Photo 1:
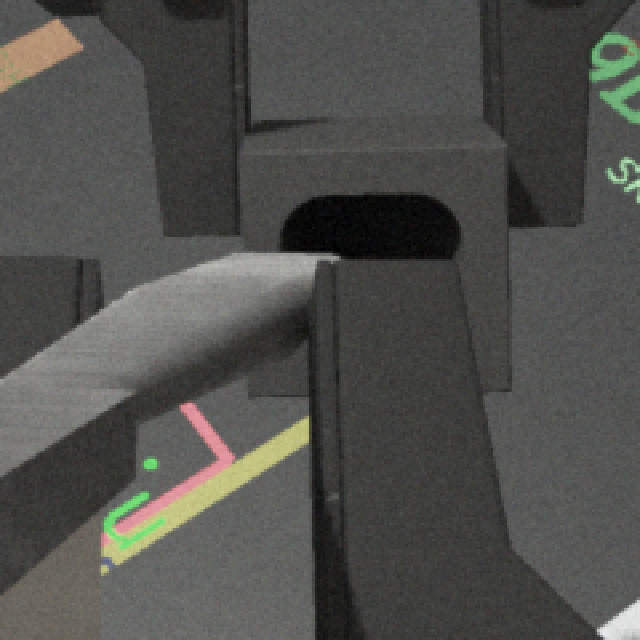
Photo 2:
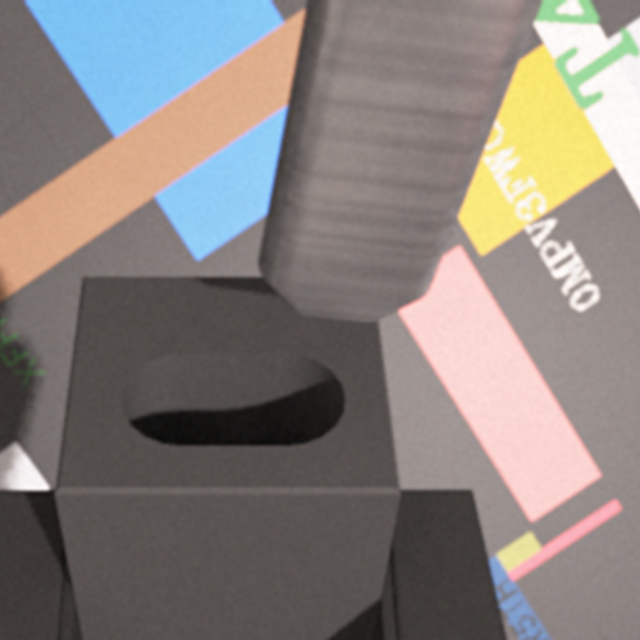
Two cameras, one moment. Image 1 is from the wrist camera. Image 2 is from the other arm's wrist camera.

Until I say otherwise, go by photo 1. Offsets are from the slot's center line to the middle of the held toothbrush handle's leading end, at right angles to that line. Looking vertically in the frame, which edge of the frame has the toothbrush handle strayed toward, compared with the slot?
The bottom edge
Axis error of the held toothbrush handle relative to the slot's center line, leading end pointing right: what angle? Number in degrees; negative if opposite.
+6.4
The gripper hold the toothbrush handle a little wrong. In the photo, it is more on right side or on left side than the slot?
Left side
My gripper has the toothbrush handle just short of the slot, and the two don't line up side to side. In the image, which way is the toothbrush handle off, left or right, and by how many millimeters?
Left, 9 mm
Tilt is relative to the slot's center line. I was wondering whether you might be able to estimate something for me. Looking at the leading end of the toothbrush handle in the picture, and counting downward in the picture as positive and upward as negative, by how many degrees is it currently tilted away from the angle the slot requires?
+6.7°
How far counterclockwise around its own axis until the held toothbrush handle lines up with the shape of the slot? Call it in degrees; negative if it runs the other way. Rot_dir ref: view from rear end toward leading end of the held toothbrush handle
+2.3
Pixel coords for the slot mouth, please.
(370, 245)
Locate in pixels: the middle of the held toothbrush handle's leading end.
(290, 278)
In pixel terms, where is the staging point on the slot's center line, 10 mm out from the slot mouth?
(373, 262)
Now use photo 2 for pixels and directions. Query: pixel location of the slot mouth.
(233, 397)
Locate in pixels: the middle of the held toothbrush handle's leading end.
(335, 303)
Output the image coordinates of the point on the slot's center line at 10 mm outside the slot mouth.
(234, 316)
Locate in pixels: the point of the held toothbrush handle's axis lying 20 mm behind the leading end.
(390, 115)
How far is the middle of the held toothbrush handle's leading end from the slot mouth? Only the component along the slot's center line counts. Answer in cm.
1.0 cm
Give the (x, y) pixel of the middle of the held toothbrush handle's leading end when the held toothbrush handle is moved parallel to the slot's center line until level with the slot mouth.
(327, 386)
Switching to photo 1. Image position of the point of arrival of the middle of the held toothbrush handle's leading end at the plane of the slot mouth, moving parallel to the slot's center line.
(292, 260)
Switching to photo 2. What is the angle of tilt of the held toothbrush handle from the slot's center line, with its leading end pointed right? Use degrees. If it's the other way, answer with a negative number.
-6.7
